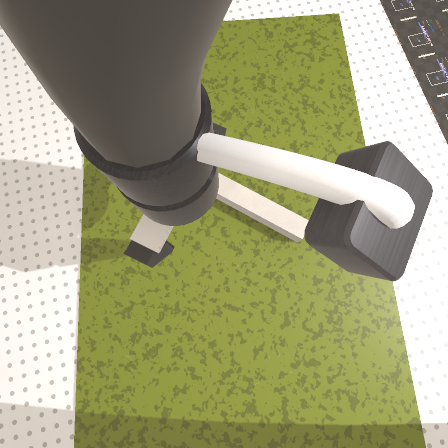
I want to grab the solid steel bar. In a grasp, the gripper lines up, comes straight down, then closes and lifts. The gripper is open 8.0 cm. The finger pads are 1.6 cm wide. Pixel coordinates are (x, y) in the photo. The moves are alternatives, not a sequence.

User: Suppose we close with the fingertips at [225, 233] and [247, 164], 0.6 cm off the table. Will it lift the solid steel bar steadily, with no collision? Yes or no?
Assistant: Yes

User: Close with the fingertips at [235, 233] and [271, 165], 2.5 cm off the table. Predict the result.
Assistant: The fingers miss it, and close on air.

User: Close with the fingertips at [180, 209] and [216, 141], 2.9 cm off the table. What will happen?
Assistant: The fingers miss it, and close on air.
